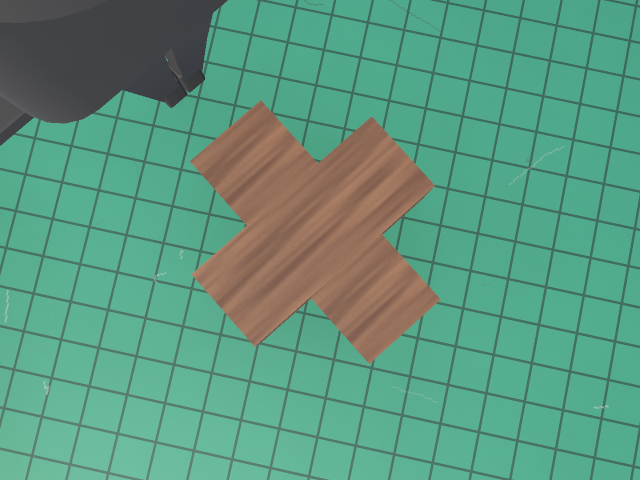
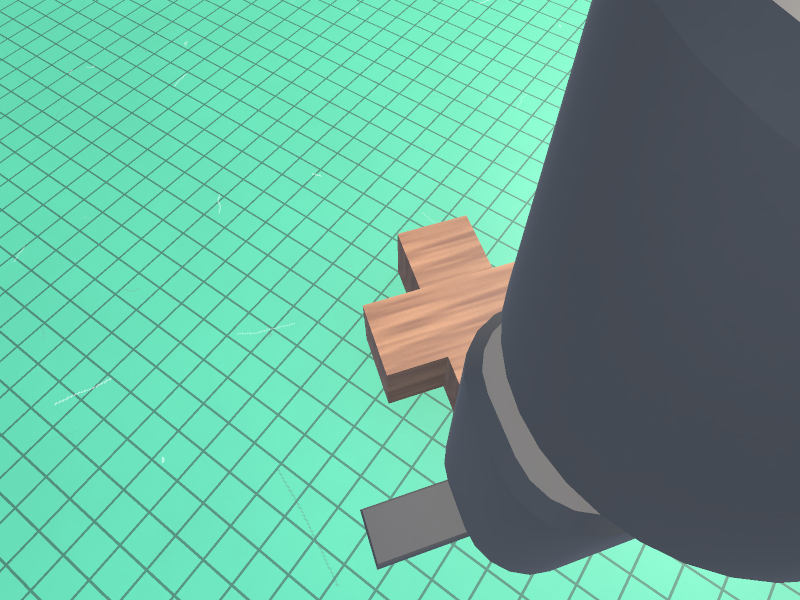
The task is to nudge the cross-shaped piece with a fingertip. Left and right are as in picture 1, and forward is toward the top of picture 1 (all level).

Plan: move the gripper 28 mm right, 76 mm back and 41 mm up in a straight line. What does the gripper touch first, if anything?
The cross-shaped piece
